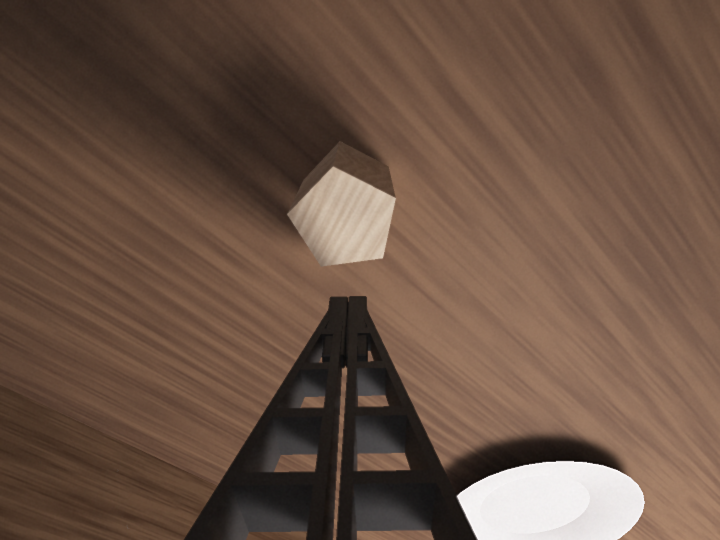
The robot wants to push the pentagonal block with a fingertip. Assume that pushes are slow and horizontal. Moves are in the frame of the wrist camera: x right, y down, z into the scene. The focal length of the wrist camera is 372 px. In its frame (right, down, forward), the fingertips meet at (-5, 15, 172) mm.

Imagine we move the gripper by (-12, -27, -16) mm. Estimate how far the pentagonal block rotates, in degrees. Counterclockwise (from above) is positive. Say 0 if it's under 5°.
-12

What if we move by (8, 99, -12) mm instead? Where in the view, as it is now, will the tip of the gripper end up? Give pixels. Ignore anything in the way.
(366, 533)

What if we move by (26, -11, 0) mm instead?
(404, 277)

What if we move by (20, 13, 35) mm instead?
(386, 319)
